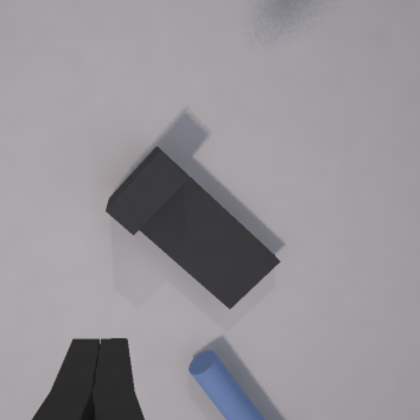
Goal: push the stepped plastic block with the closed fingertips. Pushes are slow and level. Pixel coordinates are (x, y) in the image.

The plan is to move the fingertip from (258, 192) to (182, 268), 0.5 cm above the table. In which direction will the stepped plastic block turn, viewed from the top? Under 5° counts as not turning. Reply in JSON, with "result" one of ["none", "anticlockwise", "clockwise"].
{"result": "clockwise"}
